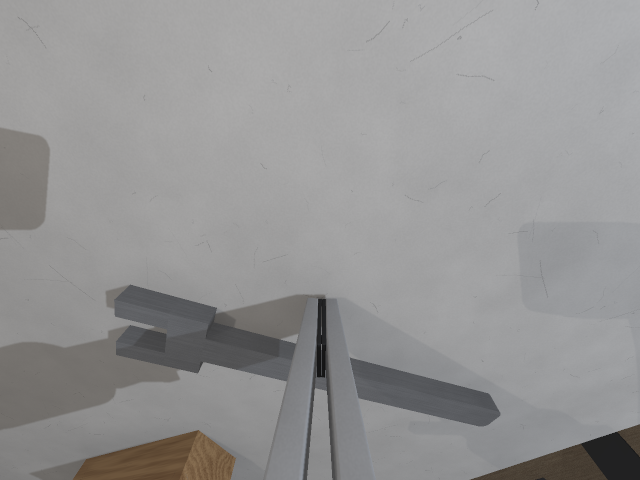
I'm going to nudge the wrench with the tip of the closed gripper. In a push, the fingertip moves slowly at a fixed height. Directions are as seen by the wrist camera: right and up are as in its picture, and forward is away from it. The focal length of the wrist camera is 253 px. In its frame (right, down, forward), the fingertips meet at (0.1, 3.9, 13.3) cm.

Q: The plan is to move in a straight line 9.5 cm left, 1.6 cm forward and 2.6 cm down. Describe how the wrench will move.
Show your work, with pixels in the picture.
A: The push goes from (321, 315) to (159, 351).
In the picture, it goes mostly left.
The center of mass is at (309, 367).
The push's line passes above the center of mass.
Pushing left, above the center of mass, turns it counterclockwise.
Answer: It slides, and turns counterclockwise by about 20° (seen from above).
